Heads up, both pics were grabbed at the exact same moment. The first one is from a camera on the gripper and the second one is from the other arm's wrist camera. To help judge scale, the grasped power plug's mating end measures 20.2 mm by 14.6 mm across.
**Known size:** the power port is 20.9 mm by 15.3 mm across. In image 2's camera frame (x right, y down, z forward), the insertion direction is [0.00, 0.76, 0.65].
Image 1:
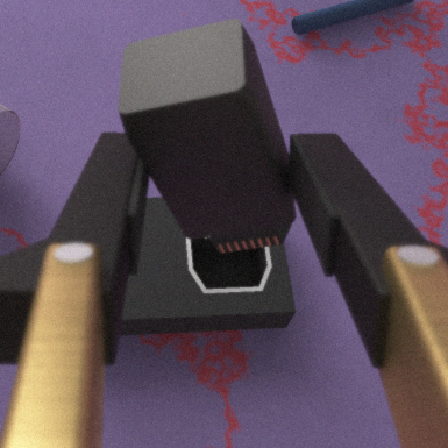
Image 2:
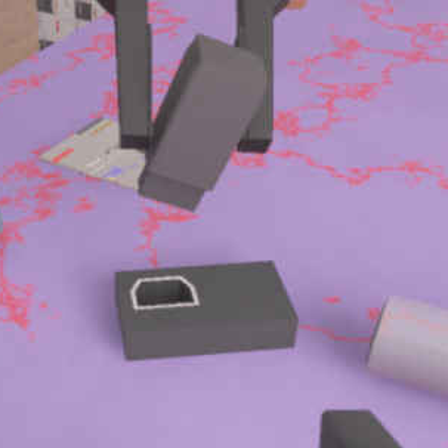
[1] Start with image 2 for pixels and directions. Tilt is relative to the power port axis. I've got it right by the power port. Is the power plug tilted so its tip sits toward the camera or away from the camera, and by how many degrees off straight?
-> Tip away from the camera, 4°
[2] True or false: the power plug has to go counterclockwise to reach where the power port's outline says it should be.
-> True.
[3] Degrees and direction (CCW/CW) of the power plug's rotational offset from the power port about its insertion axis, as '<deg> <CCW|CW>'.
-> 4 CW
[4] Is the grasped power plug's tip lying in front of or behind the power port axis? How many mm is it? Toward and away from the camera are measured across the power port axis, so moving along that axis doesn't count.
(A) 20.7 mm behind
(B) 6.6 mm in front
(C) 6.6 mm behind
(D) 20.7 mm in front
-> C
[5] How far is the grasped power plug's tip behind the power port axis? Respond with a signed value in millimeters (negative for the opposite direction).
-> 6.6
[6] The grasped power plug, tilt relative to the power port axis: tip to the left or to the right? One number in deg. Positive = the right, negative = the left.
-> -22
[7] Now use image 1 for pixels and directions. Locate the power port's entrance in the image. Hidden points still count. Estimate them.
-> (229, 261)
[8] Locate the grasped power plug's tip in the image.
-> (249, 221)
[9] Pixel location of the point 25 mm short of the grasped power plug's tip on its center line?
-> (220, 155)
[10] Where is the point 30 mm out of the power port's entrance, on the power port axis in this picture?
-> (244, 211)
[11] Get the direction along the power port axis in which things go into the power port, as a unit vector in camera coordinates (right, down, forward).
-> [-0.05, 0.55, 0.83]
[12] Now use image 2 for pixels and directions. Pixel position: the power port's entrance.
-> (163, 292)
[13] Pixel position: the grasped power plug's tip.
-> (165, 191)
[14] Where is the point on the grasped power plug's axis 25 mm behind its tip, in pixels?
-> (195, 130)
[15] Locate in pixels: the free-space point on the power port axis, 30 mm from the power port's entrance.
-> (165, 221)
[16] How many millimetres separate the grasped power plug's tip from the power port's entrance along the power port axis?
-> 37.7 mm
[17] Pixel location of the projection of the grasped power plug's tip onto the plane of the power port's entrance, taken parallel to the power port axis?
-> (162, 281)
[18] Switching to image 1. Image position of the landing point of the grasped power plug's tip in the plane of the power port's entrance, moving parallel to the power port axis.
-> (229, 284)
